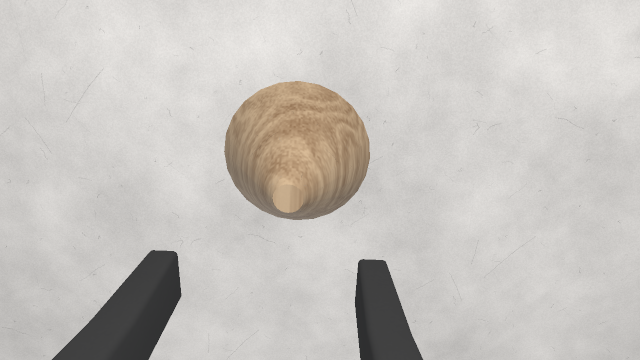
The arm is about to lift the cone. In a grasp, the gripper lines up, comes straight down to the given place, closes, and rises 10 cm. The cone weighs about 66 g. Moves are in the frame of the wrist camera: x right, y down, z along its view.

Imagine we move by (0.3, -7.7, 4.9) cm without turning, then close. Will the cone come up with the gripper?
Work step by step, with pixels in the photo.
Open fingertips: (227, 60) and (354, 65)
Their height above the table: 3.8 cm
Way in: clear.
Between the pads: nothing. They close 2.7 cm to the side of it.
Answer: No
